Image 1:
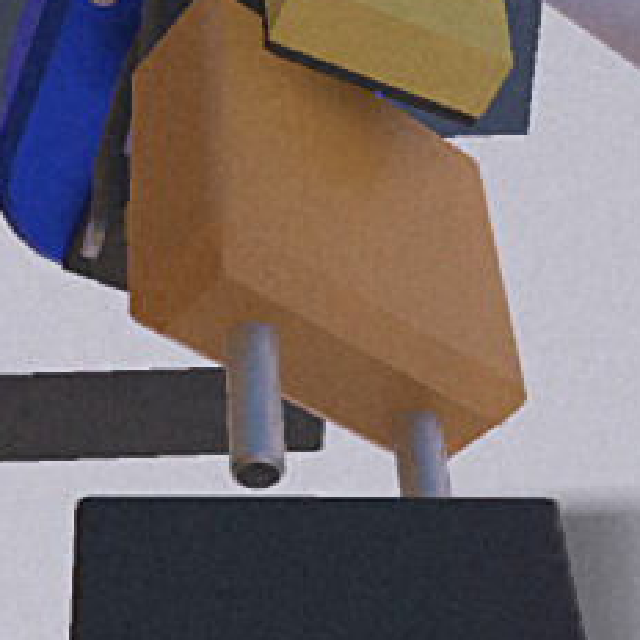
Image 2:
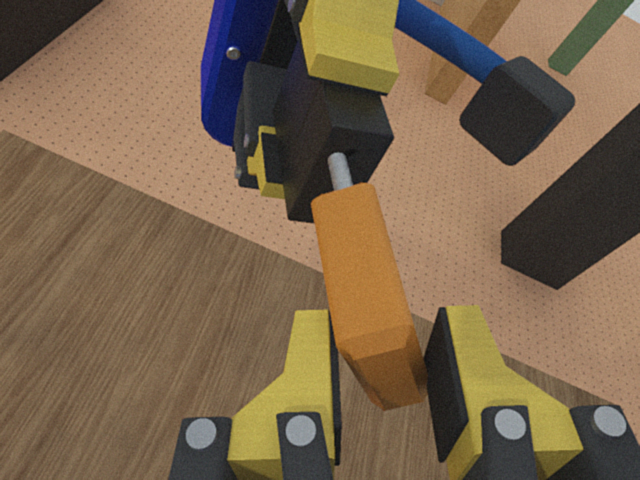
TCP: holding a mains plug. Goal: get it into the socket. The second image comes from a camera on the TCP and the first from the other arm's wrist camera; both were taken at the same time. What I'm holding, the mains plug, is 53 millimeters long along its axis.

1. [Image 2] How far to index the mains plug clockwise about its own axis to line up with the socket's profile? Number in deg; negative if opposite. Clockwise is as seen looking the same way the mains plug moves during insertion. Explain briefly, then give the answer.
Across its leading end, its midline runs from (337, 185) to (353, 180)
Matched to the socket, that would run from (337, 182) to (352, 184)
So it's rolled about 36° counterclockwise
Answer: 36

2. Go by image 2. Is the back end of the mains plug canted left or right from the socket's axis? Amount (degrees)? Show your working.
Leading end at (345, 183)
50 mm back along its center line: (390, 370)
If it were straight, that would be at (390, 370)
The difference has a component of 0.0 px right
At about 5.16 px/mm, that's 0.0 / 5.16 = 0.0 mm
Its back end leans asin(0.0 / 50) = 0° that way
Answer: 0°

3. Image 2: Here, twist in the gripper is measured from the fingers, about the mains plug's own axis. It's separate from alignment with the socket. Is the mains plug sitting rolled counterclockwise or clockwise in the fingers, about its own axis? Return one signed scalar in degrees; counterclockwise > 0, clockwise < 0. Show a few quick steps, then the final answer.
Across its leading end, its midline runs from (337, 185) to (353, 180)
Square in the fingers, that would run from (337, 184) to (353, 182)
So it's rolled about 14° counterclockwise
Answer: 14

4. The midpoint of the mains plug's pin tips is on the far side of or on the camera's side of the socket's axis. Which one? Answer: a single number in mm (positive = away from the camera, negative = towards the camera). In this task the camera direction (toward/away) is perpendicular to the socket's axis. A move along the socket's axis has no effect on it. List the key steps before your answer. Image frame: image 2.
Image 2: leading end at (345, 183), socket at (337, 182)
Image 1: leading end at (350, 519), socket at (307, 558)
Let g be the gap along the axis, d the offset away from image 2's camera, and s the offset to the right in image 2
s ≈ 1.9 mm
In image 2 it looks 0.7 mm out along the axis: 0.74 g + 0.67 d - 0.01 s = 0.7
In image 1 it looks 3.6 mm across the axis (right is positive): -0.78 d + 0.63 s = 3.6
Solving: g = 3.8 mm, d = -3.1 mm
Answer: -3.1
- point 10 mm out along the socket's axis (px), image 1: (299, 459)
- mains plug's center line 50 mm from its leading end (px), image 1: (310, 125)
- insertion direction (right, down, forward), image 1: [-0.02, 0.80, -0.60]
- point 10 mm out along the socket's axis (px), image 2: (344, 211)
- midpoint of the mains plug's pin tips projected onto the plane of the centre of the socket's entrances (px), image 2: (342, 172)
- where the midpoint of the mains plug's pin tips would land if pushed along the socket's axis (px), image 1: (354, 558)
